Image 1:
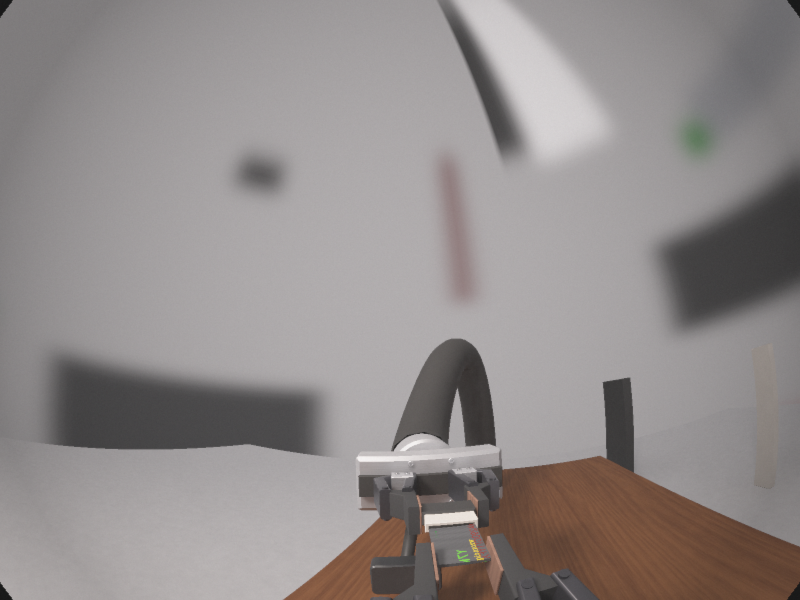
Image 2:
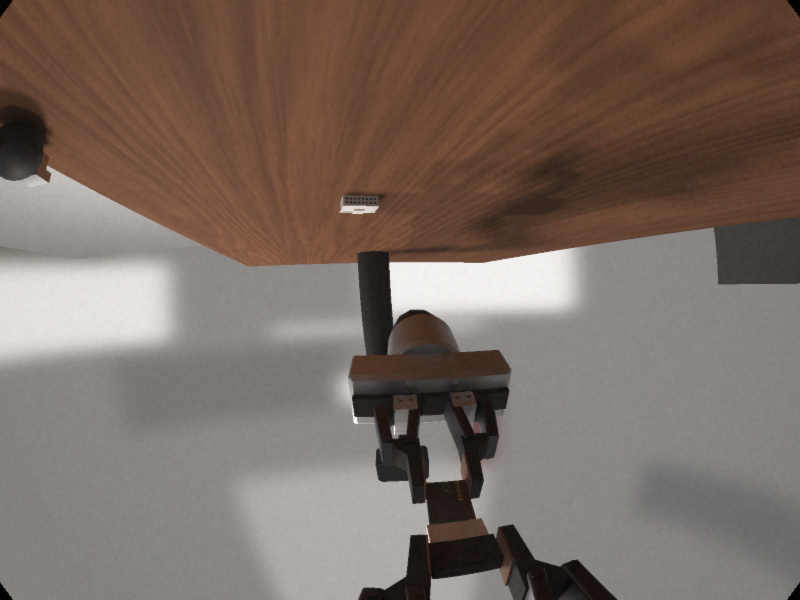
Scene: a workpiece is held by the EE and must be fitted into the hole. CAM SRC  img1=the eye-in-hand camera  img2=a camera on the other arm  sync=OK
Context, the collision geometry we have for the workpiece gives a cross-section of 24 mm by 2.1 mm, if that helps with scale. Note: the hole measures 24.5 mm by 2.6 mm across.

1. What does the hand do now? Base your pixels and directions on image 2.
Swing the workpiece's rear end 5 deg left and 8 deg away from the camera, pivoting on its leading end. Then push it straight in.
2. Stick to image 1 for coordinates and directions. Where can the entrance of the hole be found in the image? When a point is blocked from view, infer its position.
[451, 526]
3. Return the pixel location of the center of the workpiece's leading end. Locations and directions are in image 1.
[452, 528]
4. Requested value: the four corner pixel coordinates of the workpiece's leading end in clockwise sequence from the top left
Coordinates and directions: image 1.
[428, 528], [475, 523], [474, 526], [428, 531]
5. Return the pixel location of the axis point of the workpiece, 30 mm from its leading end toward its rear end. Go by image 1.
[463, 561]
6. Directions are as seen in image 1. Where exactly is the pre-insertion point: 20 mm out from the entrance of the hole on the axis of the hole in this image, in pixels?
[456, 541]
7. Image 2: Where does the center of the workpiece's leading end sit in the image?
[452, 522]
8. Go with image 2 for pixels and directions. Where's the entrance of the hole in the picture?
[454, 525]
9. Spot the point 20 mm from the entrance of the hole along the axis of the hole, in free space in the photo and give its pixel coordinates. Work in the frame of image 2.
[446, 503]
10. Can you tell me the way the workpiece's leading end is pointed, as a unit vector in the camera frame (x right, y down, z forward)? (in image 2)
[0.01, 0.17, -0.99]
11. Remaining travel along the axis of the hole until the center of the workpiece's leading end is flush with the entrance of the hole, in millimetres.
2.6 mm
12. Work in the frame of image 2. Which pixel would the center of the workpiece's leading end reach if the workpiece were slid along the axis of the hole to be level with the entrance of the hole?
[454, 525]
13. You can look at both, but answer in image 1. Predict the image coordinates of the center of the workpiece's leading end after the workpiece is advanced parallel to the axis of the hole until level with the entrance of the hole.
[451, 526]
